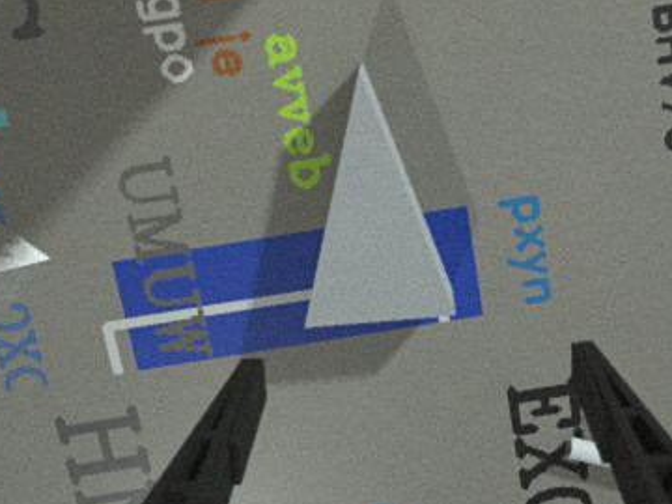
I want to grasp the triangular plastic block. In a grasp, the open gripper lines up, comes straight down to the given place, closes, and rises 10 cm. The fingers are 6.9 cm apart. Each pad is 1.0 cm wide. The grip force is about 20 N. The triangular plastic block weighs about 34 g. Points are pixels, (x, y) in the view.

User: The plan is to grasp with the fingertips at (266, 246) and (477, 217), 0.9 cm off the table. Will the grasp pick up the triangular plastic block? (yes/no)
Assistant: yes
